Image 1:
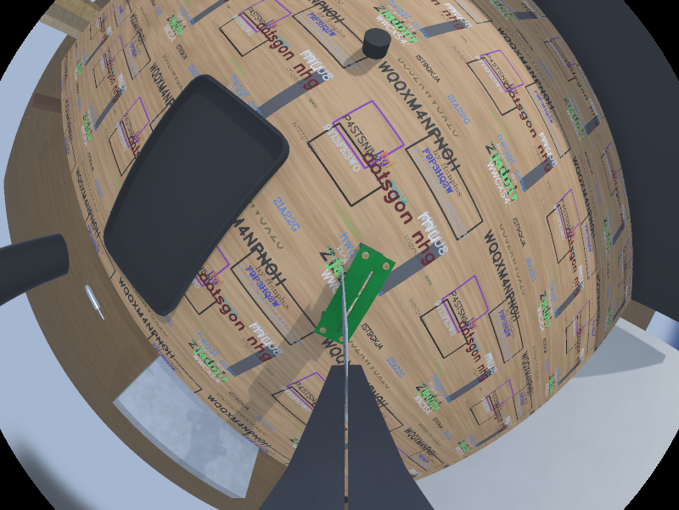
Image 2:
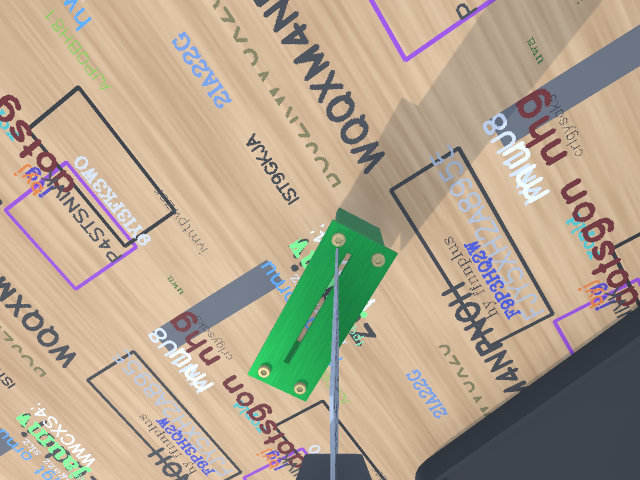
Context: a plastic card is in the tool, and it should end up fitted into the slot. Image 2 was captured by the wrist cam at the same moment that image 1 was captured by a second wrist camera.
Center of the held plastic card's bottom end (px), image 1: [342, 303]
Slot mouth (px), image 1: [354, 303]
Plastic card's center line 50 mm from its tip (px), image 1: [344, 339]
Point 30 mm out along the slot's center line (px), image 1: [357, 322]
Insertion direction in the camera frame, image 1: [-0.01, -0.20, 0.98]
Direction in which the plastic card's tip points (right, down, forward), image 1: [-0.01, -0.20, 0.98]
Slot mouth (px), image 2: [316, 311]
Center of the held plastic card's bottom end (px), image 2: [337, 311]
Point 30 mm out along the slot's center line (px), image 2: [311, 353]
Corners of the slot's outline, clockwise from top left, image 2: [346, 253], [351, 256], [288, 363], [284, 361]
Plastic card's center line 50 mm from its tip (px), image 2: [335, 392]
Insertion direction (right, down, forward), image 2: [0.05, -0.31, 0.95]
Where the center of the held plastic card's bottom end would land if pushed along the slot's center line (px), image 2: [337, 311]
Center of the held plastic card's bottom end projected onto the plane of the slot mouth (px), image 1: [342, 303]

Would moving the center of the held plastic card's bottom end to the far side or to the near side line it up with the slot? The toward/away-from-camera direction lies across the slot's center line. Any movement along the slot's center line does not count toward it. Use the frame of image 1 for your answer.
Far side

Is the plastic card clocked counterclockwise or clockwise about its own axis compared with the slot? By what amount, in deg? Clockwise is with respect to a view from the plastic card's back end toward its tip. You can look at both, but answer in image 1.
Counterclockwise, 28.6 degrees

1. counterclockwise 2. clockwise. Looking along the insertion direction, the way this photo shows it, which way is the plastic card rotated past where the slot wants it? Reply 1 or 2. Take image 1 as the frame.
1

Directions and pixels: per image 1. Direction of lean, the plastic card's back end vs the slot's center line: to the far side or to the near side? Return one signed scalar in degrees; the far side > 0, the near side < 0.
0.0

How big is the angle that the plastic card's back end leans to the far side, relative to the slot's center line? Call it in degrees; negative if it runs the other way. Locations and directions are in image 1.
0.0

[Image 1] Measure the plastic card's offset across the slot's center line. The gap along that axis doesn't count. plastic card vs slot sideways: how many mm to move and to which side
8 mm, right
